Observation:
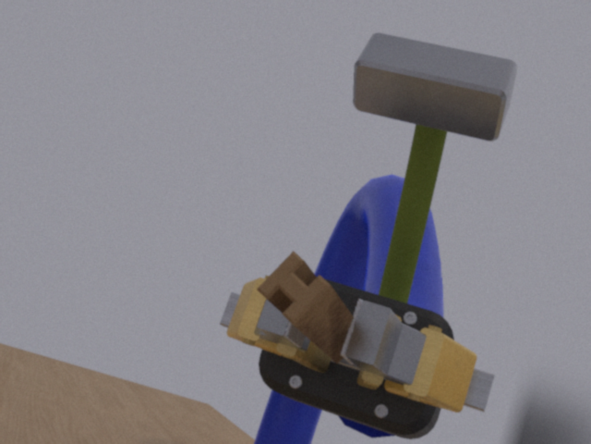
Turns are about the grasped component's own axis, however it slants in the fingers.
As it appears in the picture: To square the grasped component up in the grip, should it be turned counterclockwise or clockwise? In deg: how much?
counterclockwise, 25°
